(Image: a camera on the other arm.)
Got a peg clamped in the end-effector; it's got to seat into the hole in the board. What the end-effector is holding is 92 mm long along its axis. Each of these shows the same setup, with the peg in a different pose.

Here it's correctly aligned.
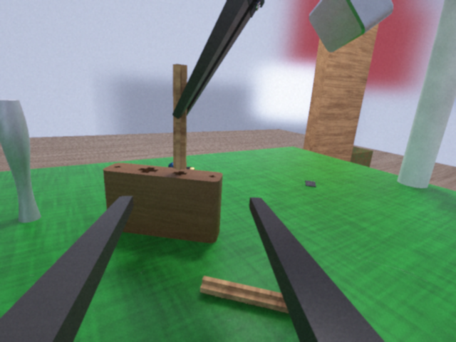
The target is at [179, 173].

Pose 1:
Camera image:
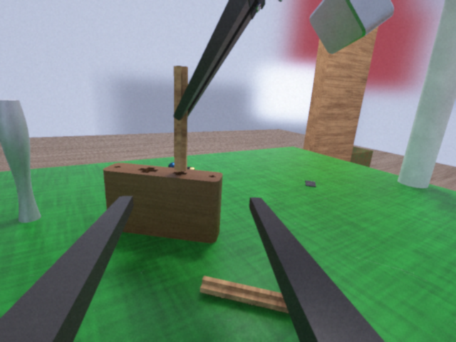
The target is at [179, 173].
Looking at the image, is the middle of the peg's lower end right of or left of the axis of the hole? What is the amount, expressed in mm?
right, 0.7 mm
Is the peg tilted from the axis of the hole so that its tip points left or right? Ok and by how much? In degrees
0 degrees
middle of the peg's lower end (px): [180, 169]
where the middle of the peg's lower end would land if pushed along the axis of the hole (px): [180, 173]
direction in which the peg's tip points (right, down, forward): [-0.06, 0.95, 0.30]
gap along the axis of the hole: 3.4 mm

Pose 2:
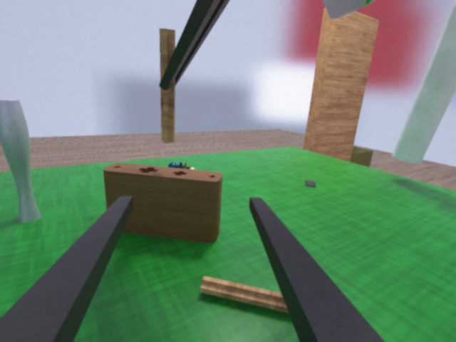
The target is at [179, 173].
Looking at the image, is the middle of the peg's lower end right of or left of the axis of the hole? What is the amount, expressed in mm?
left, 10.6 mm
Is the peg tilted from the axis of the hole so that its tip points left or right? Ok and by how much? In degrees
0 degrees
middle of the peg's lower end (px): [168, 141]
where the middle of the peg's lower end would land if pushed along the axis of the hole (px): [168, 171]
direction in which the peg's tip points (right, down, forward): [-0.09, 0.90, 0.43]
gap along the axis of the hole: 29.7 mm
